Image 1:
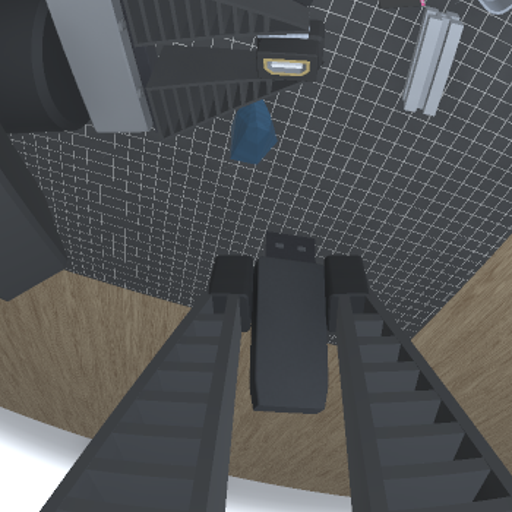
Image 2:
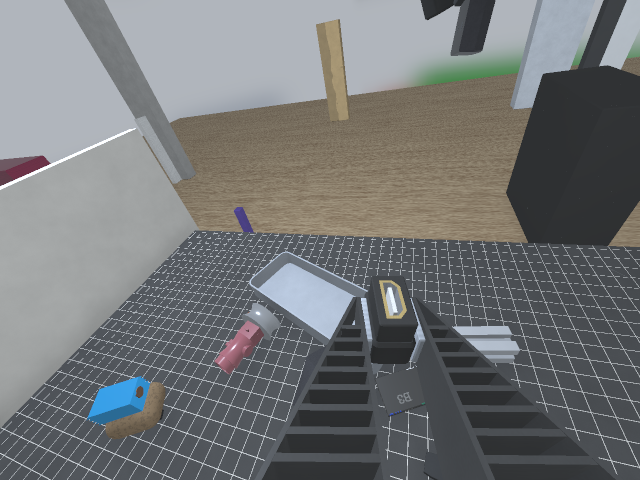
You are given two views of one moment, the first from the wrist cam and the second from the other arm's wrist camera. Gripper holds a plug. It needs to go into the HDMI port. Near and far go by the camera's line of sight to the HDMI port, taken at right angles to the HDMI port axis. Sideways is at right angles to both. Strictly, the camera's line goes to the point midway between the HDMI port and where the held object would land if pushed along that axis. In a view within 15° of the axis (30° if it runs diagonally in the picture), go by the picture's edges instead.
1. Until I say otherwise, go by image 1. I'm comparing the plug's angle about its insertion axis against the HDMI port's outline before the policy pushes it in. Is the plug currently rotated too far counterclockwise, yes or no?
No.
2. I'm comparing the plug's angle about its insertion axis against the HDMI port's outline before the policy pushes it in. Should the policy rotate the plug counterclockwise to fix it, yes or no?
Yes.
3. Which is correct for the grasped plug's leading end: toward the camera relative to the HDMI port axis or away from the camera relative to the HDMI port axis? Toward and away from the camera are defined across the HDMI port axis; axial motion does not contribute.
away
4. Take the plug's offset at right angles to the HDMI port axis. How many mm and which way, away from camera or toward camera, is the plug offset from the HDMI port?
5 mm away from the camera.
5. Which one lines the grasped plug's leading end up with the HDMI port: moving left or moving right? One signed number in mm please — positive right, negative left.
-9
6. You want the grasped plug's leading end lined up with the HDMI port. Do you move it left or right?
left
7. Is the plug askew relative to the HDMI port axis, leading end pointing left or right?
left
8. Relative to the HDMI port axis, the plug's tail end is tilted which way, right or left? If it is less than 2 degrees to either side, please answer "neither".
right
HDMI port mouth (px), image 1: (286, 67)
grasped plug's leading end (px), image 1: (288, 238)
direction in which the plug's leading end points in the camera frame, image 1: [0.00, -0.86, 0.51]
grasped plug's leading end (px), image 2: (465, 53)
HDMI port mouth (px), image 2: (392, 298)
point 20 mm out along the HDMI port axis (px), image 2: (403, 256)
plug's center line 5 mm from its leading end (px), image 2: (472, 23)
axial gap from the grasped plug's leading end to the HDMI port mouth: 70 mm
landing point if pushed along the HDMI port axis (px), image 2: (403, 280)
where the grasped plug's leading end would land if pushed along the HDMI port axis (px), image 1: (309, 80)
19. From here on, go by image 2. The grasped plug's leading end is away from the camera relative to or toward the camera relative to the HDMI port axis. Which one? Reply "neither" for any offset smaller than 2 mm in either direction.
away
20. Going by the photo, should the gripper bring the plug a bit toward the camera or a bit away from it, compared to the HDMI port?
A bit toward the camera, 10 mm.
